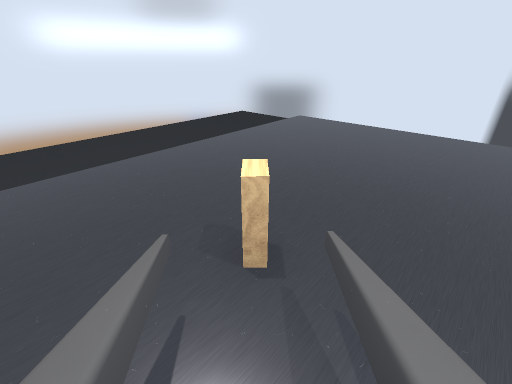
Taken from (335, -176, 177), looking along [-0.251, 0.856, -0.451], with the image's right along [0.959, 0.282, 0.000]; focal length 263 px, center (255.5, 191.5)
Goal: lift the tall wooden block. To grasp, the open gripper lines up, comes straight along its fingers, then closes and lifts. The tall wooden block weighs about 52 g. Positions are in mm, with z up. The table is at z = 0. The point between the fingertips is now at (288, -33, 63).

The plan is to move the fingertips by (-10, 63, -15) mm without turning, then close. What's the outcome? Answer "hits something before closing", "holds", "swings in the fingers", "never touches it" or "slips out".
holds

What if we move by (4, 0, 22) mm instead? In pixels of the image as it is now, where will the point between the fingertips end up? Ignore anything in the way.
(253, 214)

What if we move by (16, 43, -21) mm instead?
(281, 233)

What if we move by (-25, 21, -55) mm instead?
(229, 270)

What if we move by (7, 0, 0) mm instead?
(257, 241)
